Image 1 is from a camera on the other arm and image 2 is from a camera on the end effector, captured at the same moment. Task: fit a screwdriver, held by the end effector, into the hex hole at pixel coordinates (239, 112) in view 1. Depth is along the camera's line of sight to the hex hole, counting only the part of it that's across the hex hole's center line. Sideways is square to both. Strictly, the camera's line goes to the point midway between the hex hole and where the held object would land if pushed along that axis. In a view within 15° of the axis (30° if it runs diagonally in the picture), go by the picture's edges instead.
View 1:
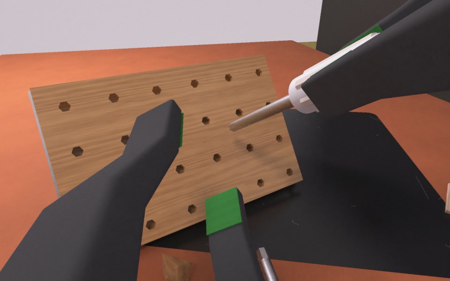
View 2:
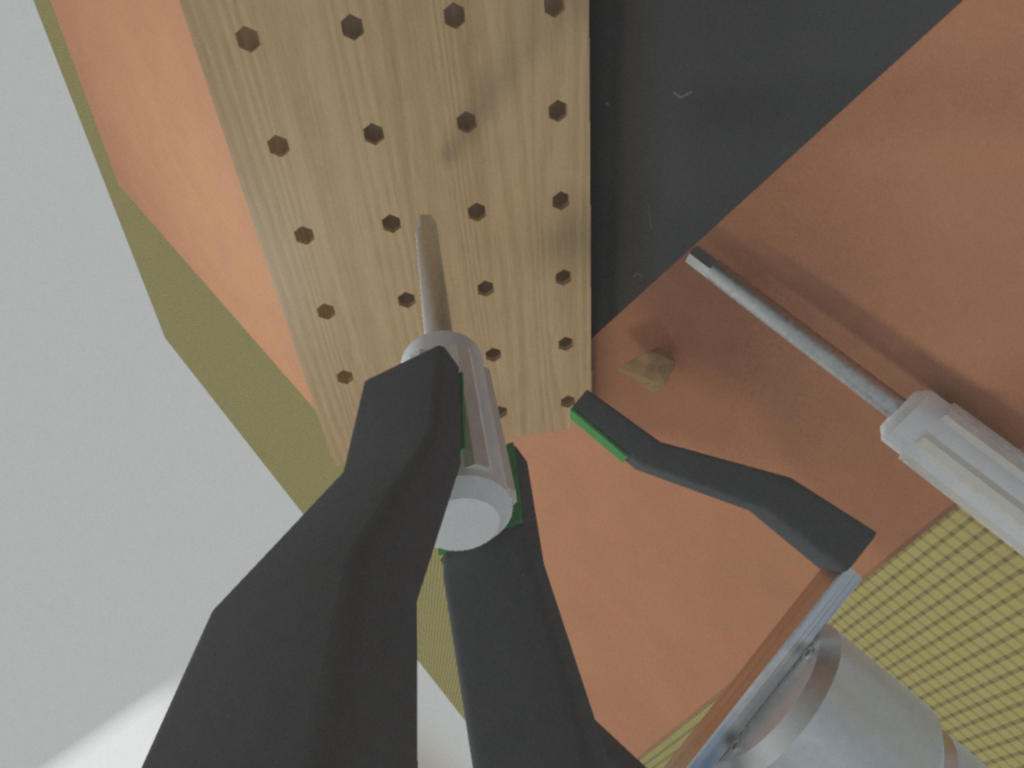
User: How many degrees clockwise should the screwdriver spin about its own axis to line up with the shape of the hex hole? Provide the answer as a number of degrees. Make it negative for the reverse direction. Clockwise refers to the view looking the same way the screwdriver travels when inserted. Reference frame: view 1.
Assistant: +23
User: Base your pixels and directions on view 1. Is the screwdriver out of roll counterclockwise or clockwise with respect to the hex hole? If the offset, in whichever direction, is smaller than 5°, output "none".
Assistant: counterclockwise
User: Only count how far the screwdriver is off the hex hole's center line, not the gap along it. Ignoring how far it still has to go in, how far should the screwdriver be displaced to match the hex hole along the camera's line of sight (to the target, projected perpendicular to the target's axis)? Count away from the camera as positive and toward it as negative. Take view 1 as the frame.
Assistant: +27.3 mm
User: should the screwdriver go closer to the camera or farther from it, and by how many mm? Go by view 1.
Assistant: farther from the camera, 27.3 mm
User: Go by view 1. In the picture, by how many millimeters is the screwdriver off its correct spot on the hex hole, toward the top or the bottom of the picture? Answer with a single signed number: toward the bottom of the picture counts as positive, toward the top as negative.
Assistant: +8.9 mm
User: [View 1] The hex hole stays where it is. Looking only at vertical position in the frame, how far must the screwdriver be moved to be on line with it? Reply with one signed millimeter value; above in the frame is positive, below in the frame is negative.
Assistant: +8.9 mm
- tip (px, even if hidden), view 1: (232,127)
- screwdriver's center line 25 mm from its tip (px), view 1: (247,120)
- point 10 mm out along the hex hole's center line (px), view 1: (244,109)
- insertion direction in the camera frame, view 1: [-0.42, 0.16, 0.90]
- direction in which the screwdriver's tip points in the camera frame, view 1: [-0.42, 0.16, 0.90]
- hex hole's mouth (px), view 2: (373,134)
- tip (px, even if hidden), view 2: (425,223)
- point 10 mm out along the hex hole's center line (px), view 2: (373,143)
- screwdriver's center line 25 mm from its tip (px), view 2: (429,254)
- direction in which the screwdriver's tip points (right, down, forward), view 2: [-0.15, -0.60, 0.79]
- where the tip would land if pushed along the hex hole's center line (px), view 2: (422,195)
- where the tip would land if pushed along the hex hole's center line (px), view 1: (219,133)
